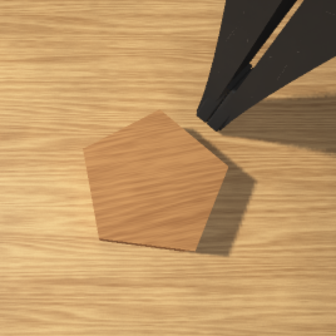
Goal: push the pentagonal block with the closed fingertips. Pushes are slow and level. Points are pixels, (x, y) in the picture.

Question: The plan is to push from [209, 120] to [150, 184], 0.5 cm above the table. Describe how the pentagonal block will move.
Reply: It slides along with almost no turn.
